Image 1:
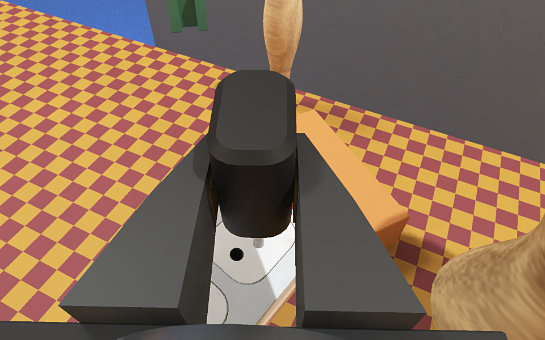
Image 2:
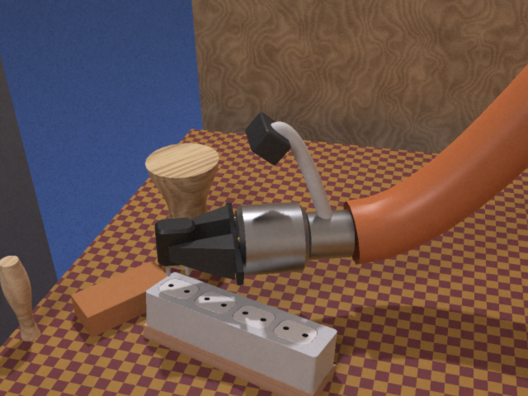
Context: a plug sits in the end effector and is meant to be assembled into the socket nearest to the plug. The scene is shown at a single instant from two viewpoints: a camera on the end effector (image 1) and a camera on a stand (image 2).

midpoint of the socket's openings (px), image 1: (252, 238)
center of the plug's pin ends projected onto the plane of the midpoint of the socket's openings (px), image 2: (178, 287)
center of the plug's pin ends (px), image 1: (259, 221)
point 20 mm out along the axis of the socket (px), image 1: (258, 216)
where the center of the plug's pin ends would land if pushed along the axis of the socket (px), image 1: (255, 237)
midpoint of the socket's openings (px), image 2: (178, 288)
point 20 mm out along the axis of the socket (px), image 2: (179, 270)
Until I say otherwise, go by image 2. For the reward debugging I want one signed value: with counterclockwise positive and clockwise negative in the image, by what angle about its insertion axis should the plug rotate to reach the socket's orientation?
-38°
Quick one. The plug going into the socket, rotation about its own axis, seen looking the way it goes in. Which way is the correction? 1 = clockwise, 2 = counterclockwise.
1
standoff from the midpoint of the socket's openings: 14.5 mm
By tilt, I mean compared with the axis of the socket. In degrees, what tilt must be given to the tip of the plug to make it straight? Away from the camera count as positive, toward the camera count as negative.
-9°
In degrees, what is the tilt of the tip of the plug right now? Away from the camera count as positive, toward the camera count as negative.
+9°
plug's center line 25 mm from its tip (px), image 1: (257, 183)
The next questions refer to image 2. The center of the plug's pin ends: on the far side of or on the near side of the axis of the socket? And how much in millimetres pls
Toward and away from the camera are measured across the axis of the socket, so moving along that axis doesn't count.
far side, 1.3 mm
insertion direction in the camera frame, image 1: [-0.16, 0.57, 0.81]
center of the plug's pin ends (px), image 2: (178, 274)
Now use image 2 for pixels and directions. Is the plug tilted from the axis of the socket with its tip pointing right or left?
right
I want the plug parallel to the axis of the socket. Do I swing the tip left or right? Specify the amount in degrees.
left, 3°
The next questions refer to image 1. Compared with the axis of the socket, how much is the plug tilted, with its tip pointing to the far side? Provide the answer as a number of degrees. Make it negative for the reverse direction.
-2
